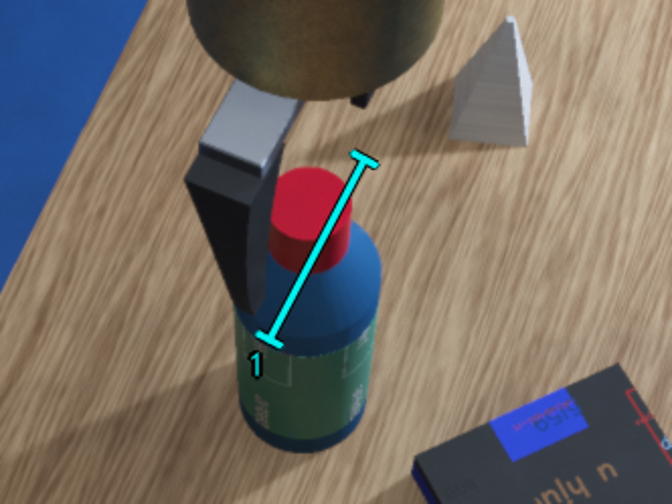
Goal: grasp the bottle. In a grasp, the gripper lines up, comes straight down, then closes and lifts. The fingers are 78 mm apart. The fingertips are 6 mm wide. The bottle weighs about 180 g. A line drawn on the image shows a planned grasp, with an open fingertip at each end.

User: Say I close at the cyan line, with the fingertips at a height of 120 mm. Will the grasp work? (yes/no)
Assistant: yes
